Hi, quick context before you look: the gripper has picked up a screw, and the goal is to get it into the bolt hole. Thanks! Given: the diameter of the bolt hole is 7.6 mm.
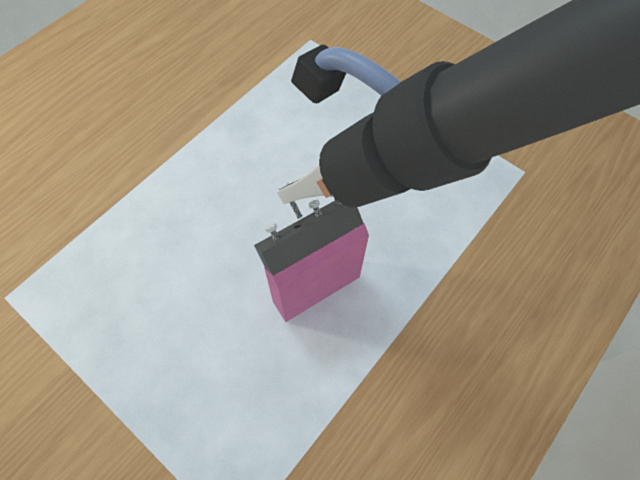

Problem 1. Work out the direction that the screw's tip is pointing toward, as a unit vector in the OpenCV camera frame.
[0.44, 0.83, 0.35]

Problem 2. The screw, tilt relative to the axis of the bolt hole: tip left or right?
Right

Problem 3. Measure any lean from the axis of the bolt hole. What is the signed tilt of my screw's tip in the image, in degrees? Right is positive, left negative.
4°

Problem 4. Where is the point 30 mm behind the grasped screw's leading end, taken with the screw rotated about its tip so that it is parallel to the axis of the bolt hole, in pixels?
(287, 188)

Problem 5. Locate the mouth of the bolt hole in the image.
(297, 226)

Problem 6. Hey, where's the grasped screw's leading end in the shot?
(300, 217)

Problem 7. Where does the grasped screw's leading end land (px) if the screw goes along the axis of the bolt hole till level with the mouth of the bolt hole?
(301, 219)

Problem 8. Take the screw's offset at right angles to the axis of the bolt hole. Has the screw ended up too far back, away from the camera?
Yes

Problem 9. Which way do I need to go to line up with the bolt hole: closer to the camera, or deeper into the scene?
Closer to the camera.

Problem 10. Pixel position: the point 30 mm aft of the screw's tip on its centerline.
(285, 189)
